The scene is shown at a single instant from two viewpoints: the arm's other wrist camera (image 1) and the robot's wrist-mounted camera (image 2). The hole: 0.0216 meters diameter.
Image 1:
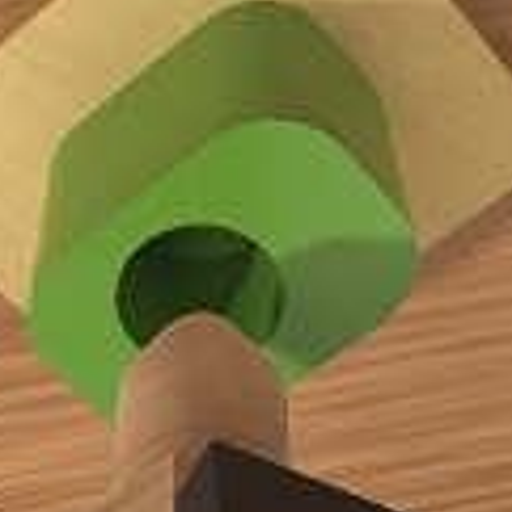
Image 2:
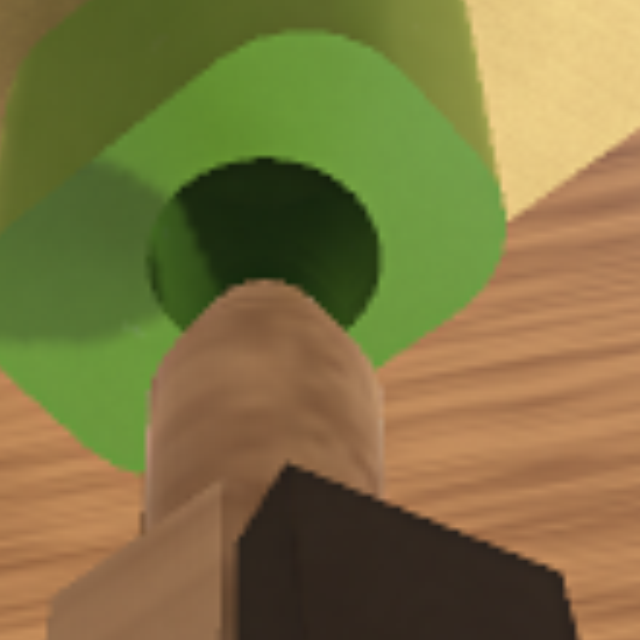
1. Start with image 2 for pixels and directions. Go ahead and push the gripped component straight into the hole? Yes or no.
Yes. It's lined up and straight, so slide it straight in.
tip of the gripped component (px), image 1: (201, 349)
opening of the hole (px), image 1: (200, 299)
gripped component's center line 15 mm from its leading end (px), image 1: (202, 419)
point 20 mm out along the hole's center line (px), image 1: (201, 387)
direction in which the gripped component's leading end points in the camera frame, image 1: [-0.01, -0.57, 0.82]
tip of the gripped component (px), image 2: (264, 330)
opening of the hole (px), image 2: (264, 262)
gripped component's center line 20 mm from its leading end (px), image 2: (265, 465)
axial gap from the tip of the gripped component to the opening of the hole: 11.7 mm
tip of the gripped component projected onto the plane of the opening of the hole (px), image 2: (264, 261)
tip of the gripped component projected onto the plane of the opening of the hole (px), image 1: (200, 299)
